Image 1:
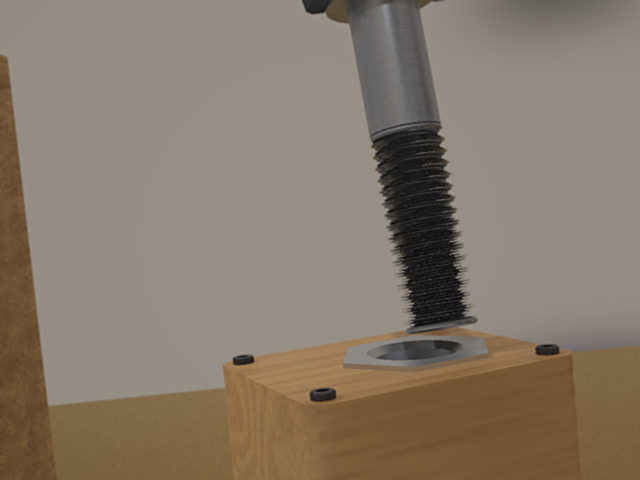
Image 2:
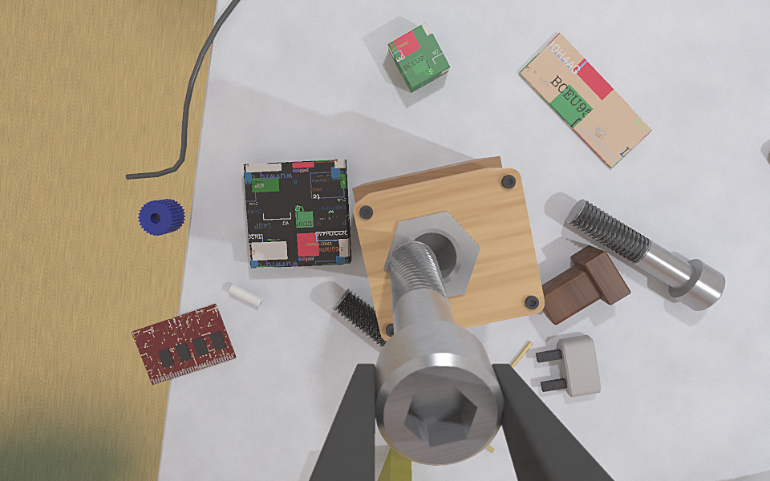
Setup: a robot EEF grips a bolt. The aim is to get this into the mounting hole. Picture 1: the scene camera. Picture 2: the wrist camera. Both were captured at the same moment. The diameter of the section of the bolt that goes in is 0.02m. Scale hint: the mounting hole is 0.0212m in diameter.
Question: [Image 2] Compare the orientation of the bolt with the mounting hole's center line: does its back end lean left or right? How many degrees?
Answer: Right, 2.5 deg

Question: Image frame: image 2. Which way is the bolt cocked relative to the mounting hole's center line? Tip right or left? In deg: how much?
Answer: Left, 2.5 deg

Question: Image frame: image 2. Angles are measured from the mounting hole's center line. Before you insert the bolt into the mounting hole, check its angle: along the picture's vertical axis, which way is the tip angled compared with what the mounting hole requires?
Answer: Up

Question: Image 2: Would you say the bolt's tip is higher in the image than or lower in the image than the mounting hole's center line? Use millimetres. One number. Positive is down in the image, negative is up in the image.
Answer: +1.3

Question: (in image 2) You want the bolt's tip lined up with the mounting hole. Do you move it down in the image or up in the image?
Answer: Up
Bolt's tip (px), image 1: (441, 328)
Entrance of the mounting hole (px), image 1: (414, 349)
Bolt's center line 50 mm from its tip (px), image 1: (407, 143)
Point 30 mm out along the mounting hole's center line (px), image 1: (404, 234)
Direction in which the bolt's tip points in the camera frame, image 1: [0.17, 0.98, -0.09]
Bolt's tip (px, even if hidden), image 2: (412, 262)
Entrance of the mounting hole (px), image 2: (432, 258)
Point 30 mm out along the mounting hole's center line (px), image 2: (436, 270)
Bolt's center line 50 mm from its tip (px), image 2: (421, 312)
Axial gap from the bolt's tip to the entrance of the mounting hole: 4.3 mm
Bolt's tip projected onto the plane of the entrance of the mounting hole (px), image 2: (412, 260)
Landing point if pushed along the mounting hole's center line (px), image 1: (443, 344)

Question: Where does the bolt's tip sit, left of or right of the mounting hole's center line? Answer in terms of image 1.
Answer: Right
